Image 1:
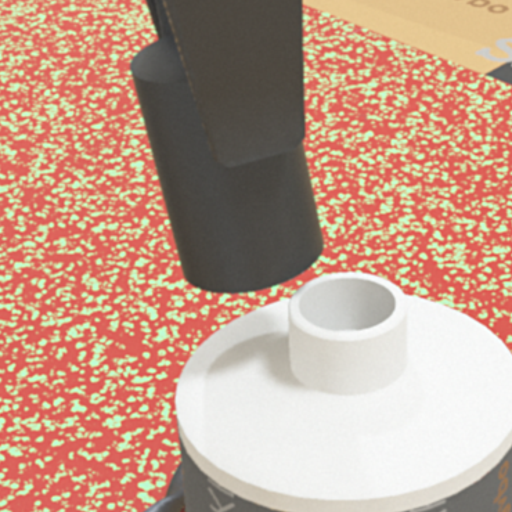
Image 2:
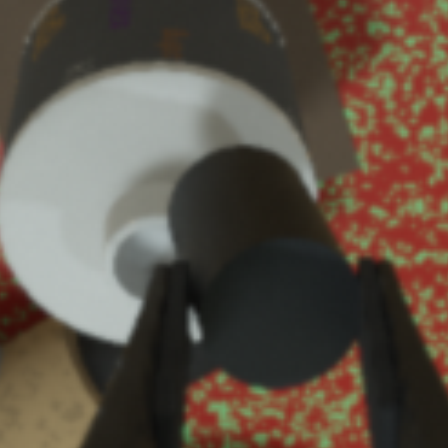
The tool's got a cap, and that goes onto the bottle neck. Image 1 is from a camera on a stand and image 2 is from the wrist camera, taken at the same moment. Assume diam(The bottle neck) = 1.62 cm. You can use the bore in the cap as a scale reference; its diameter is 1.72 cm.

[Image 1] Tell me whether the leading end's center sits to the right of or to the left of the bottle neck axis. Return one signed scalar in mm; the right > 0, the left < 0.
-12.5
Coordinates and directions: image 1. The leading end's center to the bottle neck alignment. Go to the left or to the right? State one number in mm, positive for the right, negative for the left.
12.5
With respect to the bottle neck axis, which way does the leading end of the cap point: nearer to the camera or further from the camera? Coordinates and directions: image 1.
nearer
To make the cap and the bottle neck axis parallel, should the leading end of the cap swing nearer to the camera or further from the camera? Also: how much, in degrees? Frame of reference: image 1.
further, 4 deg
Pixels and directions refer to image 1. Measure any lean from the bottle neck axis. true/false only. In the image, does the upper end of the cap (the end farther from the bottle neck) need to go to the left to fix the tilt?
false
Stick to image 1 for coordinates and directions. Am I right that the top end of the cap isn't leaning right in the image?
Yes
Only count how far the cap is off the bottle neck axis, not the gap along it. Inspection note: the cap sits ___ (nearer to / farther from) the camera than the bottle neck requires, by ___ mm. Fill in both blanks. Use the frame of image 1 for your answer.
Farther from, 8.3 mm
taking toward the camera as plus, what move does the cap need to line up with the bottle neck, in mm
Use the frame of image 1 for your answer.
+8.3 mm
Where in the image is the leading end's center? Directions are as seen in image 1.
[253, 258]
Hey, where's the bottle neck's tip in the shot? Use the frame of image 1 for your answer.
[347, 304]
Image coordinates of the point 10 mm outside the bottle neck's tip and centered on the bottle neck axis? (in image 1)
[345, 241]
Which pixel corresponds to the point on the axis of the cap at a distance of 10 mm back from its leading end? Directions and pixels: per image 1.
[238, 194]
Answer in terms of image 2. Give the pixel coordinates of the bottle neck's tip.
[159, 264]
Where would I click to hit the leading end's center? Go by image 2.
[238, 211]
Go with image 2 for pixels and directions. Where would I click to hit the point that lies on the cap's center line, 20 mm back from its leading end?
[265, 274]
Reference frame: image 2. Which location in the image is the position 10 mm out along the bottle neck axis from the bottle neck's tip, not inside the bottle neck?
[160, 305]
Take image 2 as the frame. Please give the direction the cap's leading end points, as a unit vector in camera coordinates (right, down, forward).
[-0.18, -0.30, 0.94]
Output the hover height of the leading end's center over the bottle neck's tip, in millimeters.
2.8 mm
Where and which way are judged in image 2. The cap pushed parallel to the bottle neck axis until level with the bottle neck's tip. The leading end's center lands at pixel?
[237, 201]
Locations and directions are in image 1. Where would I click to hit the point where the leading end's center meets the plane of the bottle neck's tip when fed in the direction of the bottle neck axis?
[254, 275]
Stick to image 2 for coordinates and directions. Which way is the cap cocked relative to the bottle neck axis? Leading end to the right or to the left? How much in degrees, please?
left, 6 deg
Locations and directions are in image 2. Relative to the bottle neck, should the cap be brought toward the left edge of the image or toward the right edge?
It should be brought toward the left edge.
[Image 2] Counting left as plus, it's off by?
-11.5 mm
